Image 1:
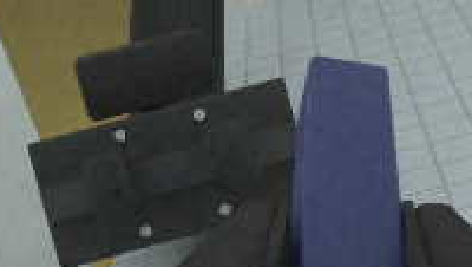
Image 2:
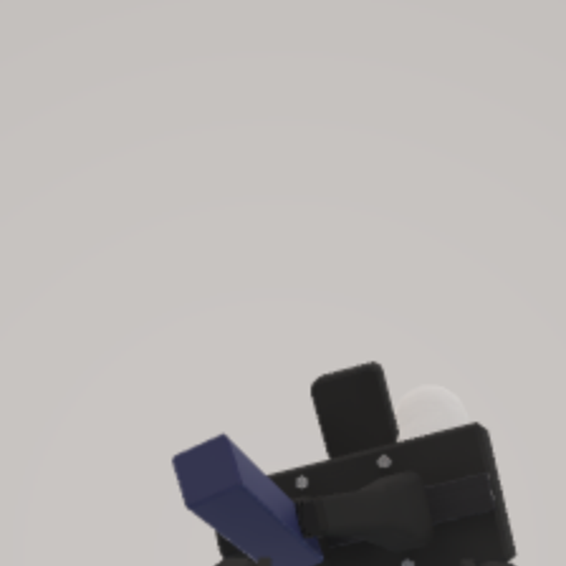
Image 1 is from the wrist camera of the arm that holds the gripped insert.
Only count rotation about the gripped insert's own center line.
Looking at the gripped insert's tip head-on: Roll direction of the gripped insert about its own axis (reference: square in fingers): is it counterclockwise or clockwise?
Counterclockwise

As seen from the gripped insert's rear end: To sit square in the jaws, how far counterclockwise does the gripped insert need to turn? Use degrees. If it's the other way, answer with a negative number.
+11

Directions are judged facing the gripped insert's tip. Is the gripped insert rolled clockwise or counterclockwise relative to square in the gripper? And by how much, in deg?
Counterclockwise, 11 degrees

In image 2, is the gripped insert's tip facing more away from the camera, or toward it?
Toward
